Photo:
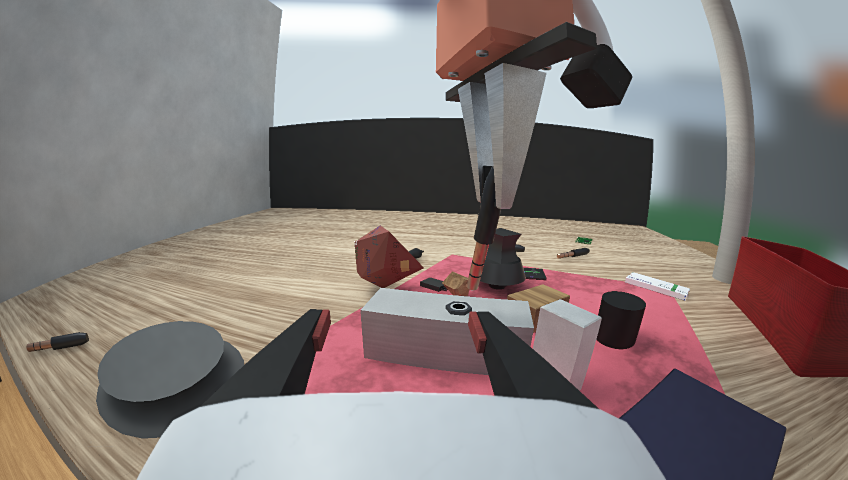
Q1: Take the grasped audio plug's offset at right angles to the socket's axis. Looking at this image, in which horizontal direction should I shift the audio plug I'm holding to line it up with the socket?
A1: To the left.

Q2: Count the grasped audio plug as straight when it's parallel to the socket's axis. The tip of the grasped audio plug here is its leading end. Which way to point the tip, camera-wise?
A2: Toward the camera.

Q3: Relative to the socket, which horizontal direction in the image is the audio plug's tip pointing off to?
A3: Left

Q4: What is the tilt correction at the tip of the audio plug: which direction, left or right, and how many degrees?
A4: Right, 7°
